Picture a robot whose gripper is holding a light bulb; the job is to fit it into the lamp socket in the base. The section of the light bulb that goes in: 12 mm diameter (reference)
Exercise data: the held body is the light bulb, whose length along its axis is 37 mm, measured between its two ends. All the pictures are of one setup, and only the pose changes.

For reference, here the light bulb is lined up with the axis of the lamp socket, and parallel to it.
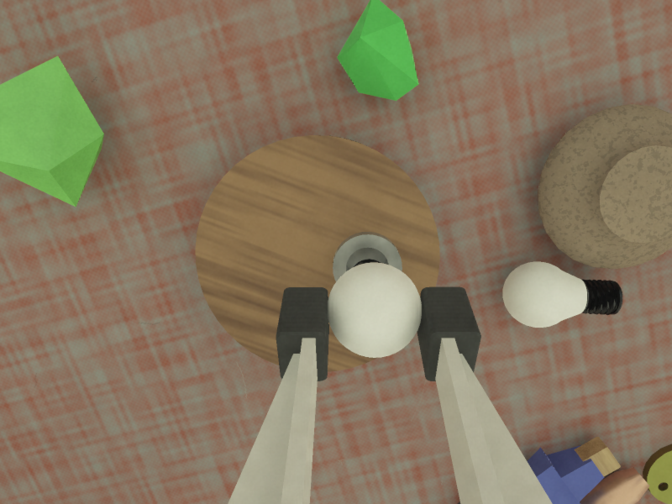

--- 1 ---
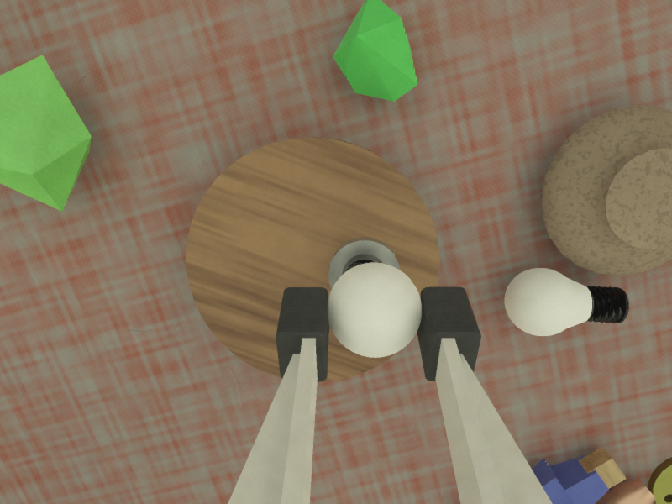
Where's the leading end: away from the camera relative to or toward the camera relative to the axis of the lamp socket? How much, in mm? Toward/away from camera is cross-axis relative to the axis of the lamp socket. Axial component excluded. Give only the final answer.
Toward, 0.6 mm
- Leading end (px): (363, 277)
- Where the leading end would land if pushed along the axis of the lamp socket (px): (363, 273)
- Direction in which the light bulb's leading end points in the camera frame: [-0.04, -0.24, 0.97]

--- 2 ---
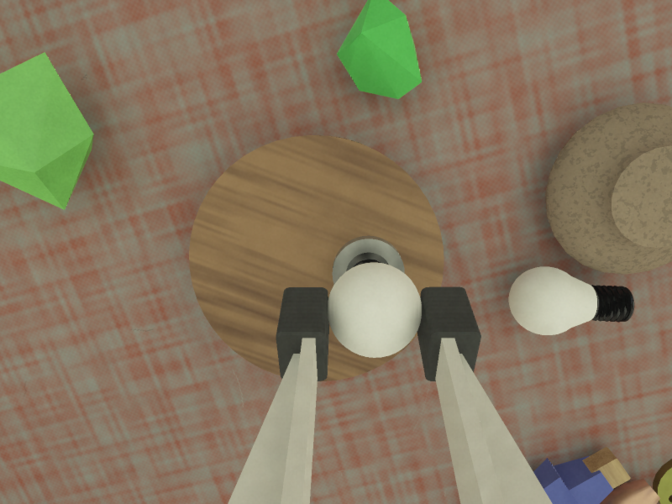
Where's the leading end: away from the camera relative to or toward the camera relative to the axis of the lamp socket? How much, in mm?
0.0 mm
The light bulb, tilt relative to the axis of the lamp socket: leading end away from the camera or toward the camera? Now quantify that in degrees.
0°
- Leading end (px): (369, 277)
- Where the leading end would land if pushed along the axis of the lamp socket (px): (368, 274)
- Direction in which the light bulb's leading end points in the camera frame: [0.02, -0.24, 0.97]

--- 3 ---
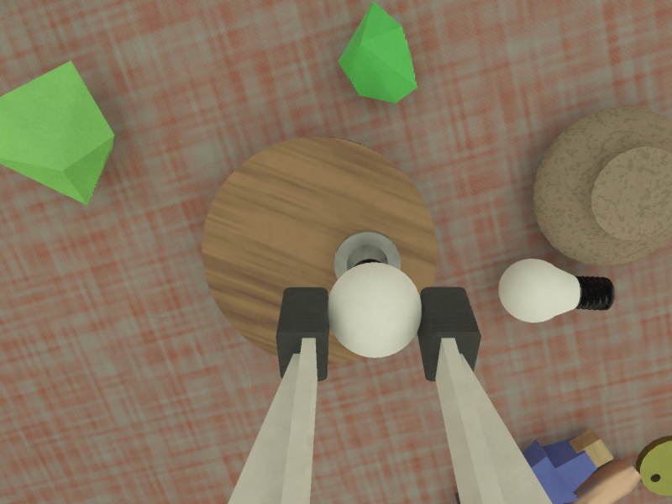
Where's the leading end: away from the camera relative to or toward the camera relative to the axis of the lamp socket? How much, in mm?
Toward, 0.5 mm
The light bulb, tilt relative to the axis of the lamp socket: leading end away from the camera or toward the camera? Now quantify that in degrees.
0°
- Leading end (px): (369, 277)
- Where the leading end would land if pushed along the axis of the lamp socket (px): (367, 263)
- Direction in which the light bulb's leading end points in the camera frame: [0.03, -0.24, 0.97]

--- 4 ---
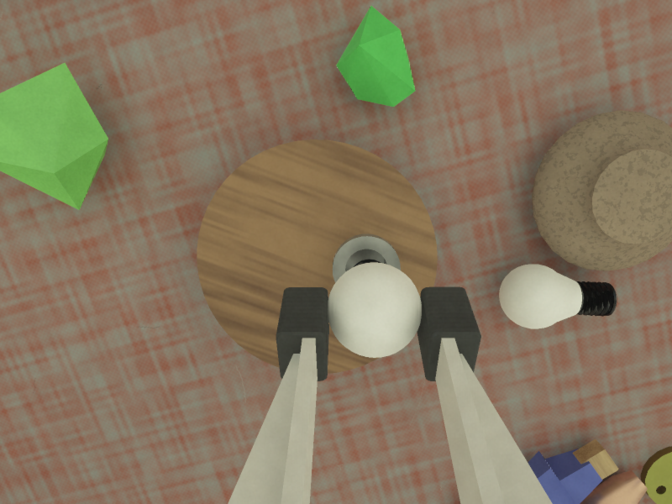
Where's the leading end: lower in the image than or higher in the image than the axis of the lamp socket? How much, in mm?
Higher, 0.7 mm
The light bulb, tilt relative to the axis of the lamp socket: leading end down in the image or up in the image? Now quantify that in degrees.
Up, 2°
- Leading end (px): (368, 277)
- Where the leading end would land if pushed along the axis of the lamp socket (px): (366, 267)
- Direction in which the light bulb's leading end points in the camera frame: [0.02, -0.24, 0.97]

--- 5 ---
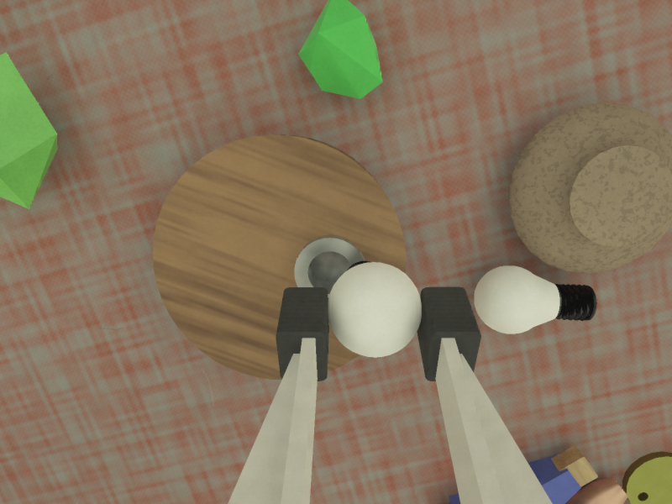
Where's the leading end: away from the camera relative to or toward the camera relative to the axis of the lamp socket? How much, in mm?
Away, 0.9 mm
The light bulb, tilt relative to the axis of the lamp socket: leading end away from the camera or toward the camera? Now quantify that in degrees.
Away, 1°
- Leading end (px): (363, 279)
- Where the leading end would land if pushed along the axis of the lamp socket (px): (363, 275)
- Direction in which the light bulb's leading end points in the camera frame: [-0.04, -0.22, 0.98]

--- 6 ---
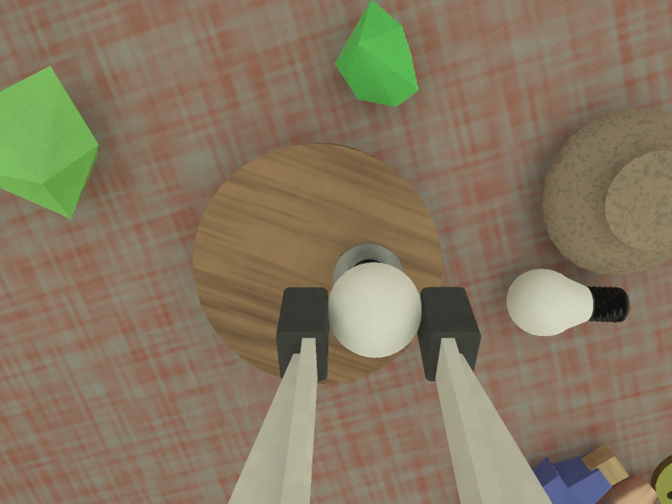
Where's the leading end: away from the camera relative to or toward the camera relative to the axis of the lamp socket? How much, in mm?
Toward, 2.2 mm
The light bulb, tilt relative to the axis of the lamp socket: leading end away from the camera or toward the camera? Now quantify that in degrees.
0°
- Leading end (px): (368, 277)
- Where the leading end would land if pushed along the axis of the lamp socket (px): (367, 271)
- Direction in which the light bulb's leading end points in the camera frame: [0.02, -0.24, 0.97]

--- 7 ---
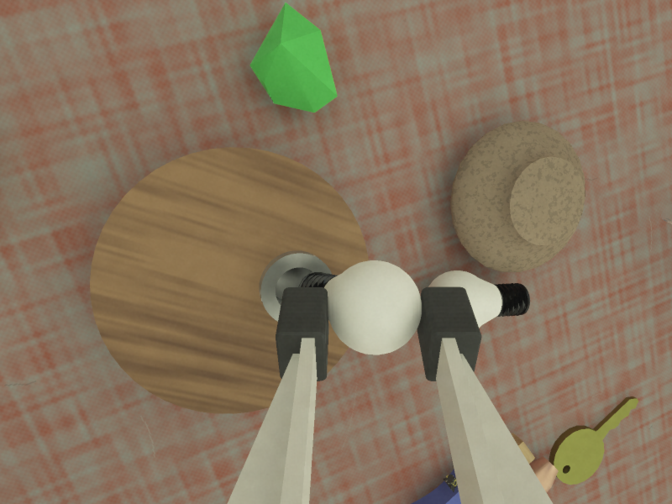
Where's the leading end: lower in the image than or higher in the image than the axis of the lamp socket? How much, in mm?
0.0 mm
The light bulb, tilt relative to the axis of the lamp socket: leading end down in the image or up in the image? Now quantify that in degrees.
Down, 4°
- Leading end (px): (313, 292)
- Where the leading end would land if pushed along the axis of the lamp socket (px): (311, 289)
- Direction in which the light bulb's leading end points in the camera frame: [-0.60, -0.07, 0.80]
